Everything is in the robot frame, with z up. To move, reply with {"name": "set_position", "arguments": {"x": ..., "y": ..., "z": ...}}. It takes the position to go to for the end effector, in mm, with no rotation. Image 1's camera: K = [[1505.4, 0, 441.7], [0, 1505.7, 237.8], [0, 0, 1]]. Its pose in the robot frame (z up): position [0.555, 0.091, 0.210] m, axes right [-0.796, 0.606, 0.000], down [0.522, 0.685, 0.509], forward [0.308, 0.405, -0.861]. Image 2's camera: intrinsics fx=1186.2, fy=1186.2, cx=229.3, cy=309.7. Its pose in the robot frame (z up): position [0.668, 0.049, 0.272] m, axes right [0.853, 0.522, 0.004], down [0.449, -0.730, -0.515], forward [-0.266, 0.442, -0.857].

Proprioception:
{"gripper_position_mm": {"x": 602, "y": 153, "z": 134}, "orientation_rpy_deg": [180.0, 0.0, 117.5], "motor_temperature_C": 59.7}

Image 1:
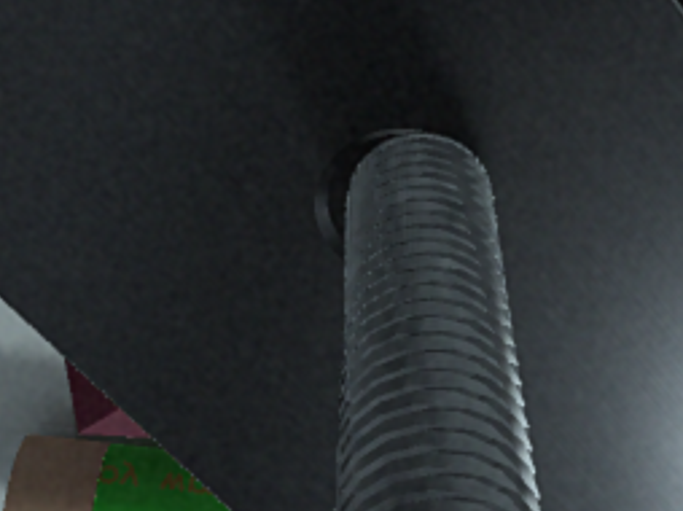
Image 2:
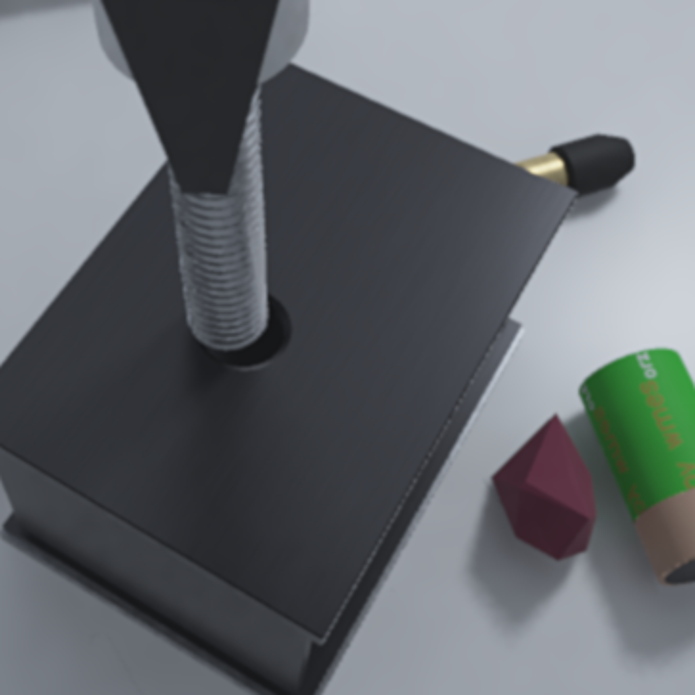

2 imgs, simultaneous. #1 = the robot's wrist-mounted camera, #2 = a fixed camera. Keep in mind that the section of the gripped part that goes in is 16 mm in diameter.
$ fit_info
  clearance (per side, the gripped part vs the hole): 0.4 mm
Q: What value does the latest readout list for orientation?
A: [180.0, 0.0, 117.5]
